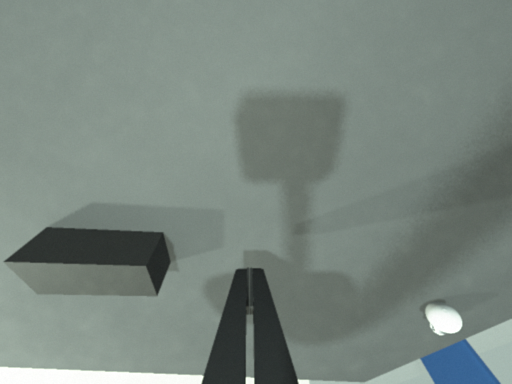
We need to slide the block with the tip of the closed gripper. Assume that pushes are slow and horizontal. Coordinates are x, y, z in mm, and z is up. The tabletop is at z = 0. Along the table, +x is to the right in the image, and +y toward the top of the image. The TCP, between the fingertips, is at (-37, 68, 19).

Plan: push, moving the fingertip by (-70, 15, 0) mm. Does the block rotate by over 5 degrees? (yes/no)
yes

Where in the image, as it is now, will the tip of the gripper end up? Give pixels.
(114, 257)

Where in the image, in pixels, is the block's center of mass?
(102, 262)
